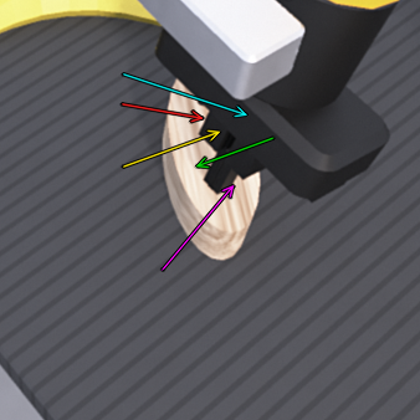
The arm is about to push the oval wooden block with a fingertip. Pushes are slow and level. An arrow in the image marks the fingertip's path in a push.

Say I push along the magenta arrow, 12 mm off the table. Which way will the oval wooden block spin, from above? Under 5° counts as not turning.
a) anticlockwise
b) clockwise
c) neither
a
